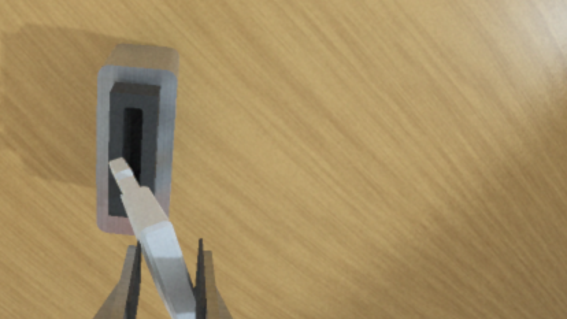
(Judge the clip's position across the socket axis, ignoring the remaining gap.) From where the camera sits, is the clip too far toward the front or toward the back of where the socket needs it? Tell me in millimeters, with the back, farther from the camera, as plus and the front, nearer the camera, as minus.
+12.5 mm

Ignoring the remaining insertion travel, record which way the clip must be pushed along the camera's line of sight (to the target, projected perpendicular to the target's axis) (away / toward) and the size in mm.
Toward, 12.5 mm

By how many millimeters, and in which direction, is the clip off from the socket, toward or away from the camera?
12.5 mm away from the camera

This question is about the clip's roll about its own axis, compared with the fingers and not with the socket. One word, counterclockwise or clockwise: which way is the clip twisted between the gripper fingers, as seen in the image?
counterclockwise

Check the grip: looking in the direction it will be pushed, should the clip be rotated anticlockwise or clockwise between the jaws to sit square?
It should be rotated clockwise between the jaws.

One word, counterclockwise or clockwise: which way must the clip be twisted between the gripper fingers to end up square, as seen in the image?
clockwise

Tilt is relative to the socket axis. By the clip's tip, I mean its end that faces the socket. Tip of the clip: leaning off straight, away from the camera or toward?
Away

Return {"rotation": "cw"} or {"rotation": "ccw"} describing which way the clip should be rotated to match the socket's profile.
{"rotation": "cw"}

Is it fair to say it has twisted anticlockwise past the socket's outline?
Yes

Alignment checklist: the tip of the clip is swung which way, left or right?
left
